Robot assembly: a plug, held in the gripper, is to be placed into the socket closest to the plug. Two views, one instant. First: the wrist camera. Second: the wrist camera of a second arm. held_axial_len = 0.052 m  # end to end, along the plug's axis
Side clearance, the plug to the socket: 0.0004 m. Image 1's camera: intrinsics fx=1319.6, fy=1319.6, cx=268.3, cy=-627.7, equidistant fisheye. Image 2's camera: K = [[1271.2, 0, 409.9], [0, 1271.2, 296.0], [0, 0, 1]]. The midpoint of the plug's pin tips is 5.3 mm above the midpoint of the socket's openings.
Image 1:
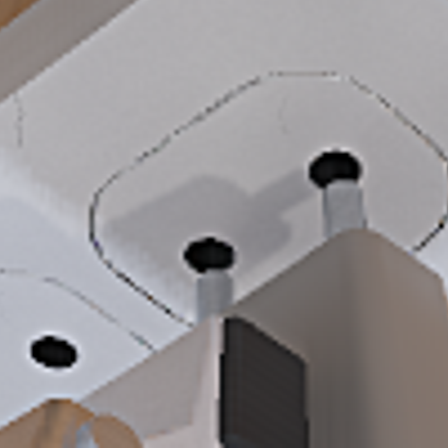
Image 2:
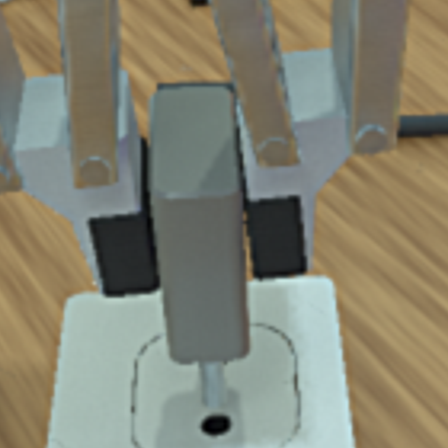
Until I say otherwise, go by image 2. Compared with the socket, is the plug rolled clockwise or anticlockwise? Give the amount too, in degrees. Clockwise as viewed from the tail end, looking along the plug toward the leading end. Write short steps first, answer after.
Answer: Across its leading end, its midline runs from [201, 367] to [223, 365]
Matched to the socket, that would run from [201, 367] to [223, 366]
So it's rolled about 2° anticlockwise
Answer: 2° anticlockwise

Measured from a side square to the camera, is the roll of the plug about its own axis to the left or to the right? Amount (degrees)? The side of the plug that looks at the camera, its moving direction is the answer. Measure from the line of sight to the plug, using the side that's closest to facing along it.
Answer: 1° left

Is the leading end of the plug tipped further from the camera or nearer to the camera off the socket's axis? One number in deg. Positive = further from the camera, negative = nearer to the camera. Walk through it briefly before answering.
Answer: If it were straight, the plug would be seen about 48° from end-on
It's seen about 47° from end-on
Its tail end leans 48 - 47 = 1° nearer to the camera, so its leading end points further from the camera
Answer: 1

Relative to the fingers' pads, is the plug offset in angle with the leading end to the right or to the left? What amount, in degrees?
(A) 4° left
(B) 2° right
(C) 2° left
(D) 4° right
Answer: A

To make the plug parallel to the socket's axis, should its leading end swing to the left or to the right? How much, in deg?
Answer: 2° right

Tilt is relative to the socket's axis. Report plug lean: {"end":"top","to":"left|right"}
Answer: {"end":"top","to":"right"}
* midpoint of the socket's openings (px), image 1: [271, 215]
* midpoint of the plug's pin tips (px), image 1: [277, 239]
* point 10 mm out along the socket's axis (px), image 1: [272, 270]
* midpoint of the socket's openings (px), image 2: [215, 390]
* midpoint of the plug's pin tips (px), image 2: [212, 366]
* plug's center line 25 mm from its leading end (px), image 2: [203, 264]
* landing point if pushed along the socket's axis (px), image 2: [214, 387]
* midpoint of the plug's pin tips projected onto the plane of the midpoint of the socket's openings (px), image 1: [276, 211]
